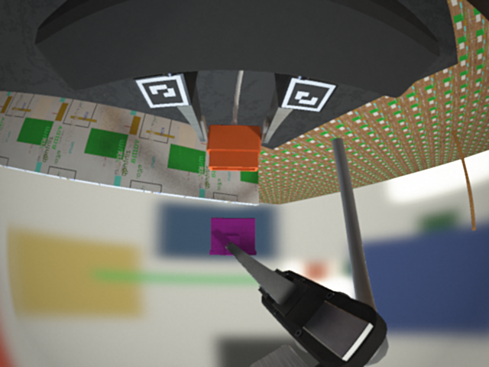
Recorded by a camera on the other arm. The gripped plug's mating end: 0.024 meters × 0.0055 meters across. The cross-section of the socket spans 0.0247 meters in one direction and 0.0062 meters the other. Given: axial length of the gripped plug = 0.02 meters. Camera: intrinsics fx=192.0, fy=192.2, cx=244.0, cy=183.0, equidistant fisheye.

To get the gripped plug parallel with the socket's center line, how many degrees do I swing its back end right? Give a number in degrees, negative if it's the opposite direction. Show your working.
Leading end at (233, 217)
10 mm back along its center line: (233, 235)
If it were straight, that would be at (233, 235)
The difference has a component of 0.0 px right
At about 1.81 px/mm, that's 0.0 / 1.81 = 0.0 mm
Its back end leans asin(0.0 / 10) = 0° that way
=> 0
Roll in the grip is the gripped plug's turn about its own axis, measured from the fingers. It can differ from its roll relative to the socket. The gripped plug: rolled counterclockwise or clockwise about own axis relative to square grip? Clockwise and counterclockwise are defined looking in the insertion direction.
Counterclockwise
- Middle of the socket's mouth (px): (233, 169)
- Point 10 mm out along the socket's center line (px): (233, 186)
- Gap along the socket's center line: 27.5 mm
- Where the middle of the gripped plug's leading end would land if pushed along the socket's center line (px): (233, 169)
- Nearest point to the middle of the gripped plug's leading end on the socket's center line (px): (232, 217)
